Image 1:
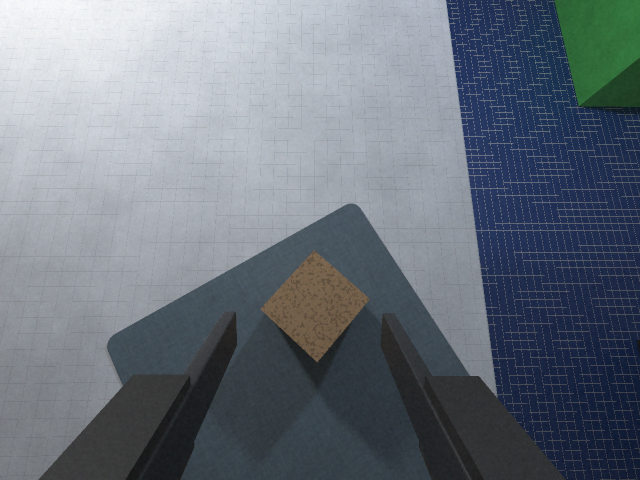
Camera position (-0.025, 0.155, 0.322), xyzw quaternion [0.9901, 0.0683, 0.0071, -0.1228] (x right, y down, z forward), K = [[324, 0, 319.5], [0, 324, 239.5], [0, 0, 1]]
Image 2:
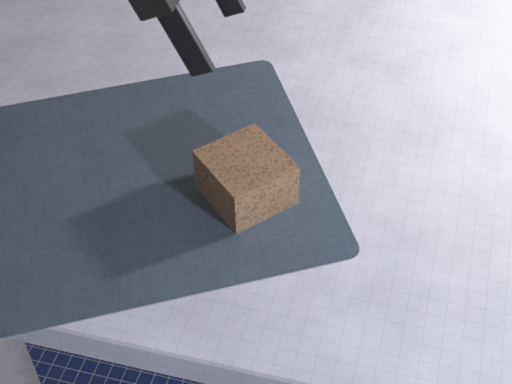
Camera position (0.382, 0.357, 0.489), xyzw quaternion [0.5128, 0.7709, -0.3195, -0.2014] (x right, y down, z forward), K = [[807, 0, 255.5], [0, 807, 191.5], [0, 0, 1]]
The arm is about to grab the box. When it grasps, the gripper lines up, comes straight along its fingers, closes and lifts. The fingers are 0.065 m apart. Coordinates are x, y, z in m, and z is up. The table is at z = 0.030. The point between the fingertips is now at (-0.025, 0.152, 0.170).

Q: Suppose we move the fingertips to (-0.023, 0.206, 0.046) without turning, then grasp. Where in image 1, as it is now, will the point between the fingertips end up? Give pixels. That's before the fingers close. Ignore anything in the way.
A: (320, 260)

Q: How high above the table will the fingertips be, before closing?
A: 0.016 m

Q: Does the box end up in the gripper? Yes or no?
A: No
